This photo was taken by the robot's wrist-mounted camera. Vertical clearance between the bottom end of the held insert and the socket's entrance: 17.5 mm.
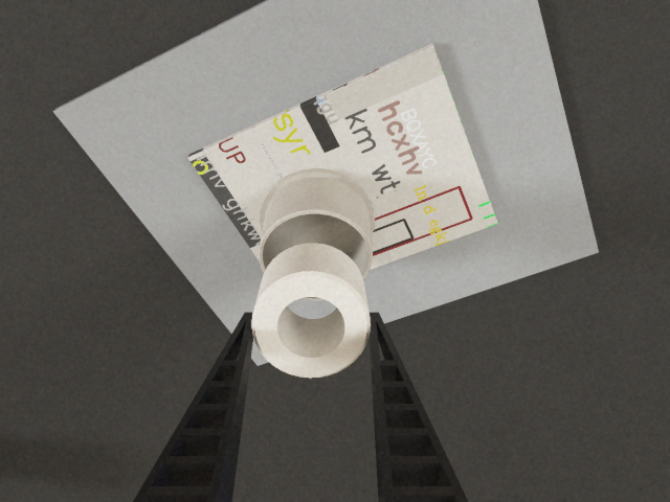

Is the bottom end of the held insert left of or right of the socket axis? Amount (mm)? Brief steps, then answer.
Leading end at [312, 292], socket at [315, 258]
Gap along the axis ≈ 17.5 mm
Pushed straight in, it lands at [314, 260]
Its miss has a component of 1.4 px left
Scale that way ≈ 2.79 px/mm
Offset = 1.4 / 2.79 = 0.5 mm
So: left, 0.5 mm
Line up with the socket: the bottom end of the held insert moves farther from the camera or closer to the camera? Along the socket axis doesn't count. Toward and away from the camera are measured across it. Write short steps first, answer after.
Leading end at [312, 292], socket at [315, 258]
Gap along the axis ≈ 17.5 mm
Pushed straight in, it lands at [314, 260]
Its miss has a component of 2.1 px farther from the camera
Scale that way ≈ 2.21 px/mm
Offset = 2.1 / 2.21 = 1.0 mm
So: closer
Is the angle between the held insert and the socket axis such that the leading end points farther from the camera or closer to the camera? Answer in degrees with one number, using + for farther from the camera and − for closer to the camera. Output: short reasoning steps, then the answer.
If it were straight, the held insert would be seen about 41° from end-on
It's seen about 24° from end-on
Its tail end leans 41 - 24 = 17° closer to the camera, so its leading end points farther from the camera
So: 17
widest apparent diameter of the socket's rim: 106 px
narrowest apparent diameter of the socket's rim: 84 px
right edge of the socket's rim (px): [368, 260]
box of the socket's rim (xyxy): [262, 213, 368, 298]
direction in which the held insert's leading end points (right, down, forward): [-0.02, -0.33, 0.94]
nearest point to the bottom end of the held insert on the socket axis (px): [314, 290]
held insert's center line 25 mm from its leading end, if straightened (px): [310, 346]
